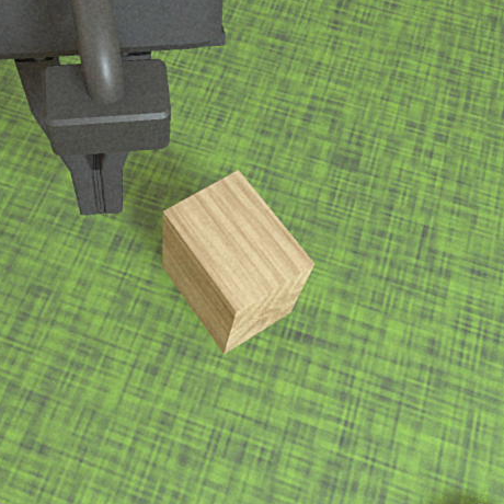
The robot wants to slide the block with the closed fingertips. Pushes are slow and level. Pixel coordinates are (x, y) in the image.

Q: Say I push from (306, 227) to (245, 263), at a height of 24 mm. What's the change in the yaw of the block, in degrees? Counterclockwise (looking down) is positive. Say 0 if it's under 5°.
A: 0
